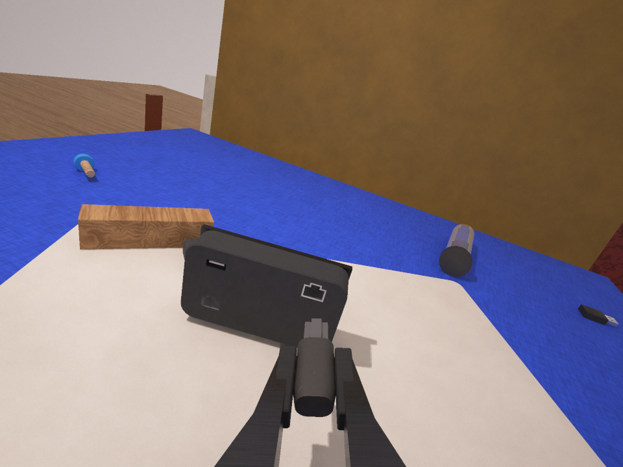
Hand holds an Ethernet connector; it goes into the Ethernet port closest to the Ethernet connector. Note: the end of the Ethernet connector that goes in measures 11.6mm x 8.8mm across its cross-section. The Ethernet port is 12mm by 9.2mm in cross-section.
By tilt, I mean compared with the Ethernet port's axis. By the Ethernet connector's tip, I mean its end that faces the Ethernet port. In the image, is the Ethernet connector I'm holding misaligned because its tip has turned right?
No
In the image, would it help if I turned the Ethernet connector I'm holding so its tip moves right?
Yes
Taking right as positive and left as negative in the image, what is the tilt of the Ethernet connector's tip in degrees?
-5.4°
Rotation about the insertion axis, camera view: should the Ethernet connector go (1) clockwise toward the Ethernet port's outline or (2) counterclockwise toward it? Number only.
1
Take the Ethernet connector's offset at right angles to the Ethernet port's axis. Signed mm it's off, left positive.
-5 mm
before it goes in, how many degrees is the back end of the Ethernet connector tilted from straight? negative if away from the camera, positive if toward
+4.2°
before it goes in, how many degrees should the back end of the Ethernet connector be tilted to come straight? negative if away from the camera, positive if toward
-4.2°
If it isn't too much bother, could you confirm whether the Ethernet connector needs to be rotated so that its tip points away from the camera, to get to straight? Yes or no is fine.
No
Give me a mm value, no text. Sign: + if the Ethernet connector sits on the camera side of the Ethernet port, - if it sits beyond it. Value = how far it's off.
3
